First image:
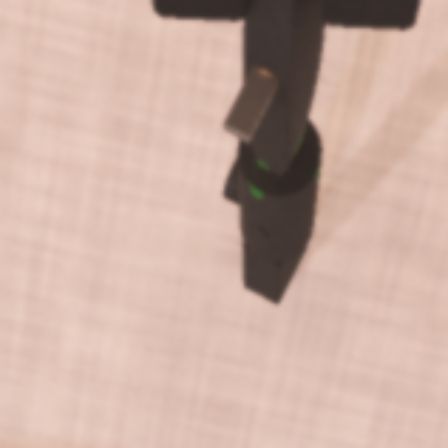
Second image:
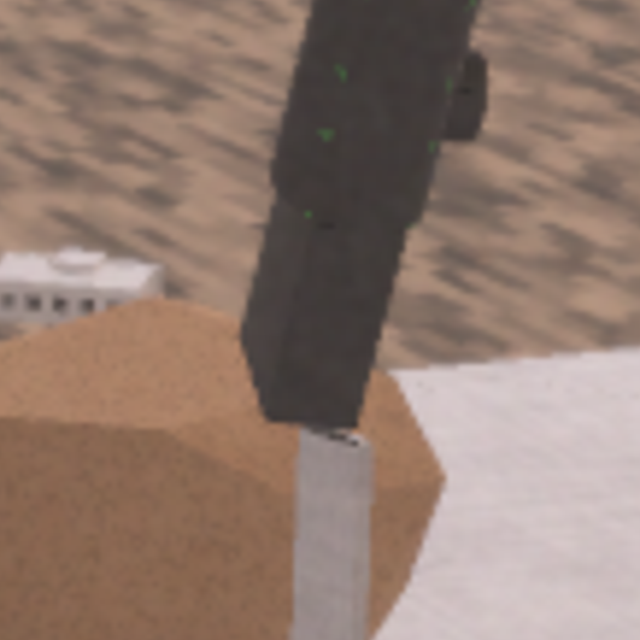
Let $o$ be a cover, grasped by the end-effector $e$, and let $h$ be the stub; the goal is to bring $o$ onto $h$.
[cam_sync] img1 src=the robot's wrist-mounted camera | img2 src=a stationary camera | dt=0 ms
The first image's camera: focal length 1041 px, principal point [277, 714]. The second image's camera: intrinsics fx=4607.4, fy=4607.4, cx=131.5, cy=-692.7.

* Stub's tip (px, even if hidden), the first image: [272, 242]
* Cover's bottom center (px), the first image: [275, 267]
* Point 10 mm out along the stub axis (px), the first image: [271, 238]
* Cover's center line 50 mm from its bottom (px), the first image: [281, 105]
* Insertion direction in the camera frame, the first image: [0.01, -0.35, 0.94]
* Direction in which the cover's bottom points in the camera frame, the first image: [-0.02, -0.02, 1.00]
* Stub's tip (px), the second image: [336, 430]
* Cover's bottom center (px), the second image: [295, 384]
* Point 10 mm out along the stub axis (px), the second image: [340, 295]
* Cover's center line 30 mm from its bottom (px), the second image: [389, 27]
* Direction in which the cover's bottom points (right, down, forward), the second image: [-0.21, 0.93, 0.32]
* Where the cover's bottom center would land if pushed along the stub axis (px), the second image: [294, 418]
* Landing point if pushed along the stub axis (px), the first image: [275, 268]
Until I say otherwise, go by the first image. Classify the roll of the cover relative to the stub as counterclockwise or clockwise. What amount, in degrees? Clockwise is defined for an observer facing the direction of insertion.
Clockwise, 32 degrees
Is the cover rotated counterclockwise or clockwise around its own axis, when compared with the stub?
Clockwise
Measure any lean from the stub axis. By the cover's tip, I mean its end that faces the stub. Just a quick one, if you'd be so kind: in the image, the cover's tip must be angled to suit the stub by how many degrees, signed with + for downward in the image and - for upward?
-19°
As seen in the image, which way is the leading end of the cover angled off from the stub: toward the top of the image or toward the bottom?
bottom
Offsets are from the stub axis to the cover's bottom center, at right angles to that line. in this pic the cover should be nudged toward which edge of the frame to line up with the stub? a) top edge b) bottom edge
a
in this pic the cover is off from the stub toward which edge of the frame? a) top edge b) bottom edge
b
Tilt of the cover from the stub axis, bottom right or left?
Left
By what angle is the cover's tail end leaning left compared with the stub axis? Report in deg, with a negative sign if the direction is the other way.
-2
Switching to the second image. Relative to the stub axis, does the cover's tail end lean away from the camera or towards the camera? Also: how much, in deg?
Towards, 16 degrees
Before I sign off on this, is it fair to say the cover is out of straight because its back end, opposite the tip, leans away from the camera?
No
